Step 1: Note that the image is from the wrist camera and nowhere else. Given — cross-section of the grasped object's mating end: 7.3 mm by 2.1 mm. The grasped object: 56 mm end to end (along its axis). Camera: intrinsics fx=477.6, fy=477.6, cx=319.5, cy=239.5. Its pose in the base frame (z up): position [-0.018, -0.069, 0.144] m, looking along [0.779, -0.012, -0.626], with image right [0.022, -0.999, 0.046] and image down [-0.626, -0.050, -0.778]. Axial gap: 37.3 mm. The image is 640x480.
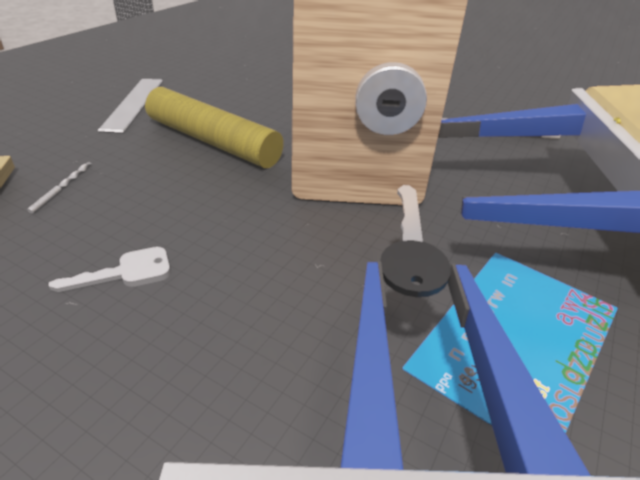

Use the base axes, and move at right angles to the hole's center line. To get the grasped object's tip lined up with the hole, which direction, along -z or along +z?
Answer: +z

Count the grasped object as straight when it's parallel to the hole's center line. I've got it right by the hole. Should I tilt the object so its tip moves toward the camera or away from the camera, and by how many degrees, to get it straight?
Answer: Tip away from the camera, 5°

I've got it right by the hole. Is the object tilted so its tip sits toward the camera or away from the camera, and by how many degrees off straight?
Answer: Tip toward the camera, 5°

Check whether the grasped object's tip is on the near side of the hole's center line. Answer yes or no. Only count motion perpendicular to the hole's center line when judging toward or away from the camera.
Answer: No

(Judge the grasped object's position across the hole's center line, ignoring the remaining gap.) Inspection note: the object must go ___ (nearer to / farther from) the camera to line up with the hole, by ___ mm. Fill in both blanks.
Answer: Nearer to, 20.7 mm

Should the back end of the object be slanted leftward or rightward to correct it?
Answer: It should be slanted rightward.

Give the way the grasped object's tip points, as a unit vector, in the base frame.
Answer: [1.00, -0.04, 0.09]

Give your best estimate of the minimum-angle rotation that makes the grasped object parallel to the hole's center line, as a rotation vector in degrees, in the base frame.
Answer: [0, 5, 1]
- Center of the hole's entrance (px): (391, 103)
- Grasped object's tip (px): (405, 187)
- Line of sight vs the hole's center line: 23°
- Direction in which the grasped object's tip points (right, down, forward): [0.06, -0.69, 0.72]
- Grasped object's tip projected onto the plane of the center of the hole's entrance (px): (397, 144)
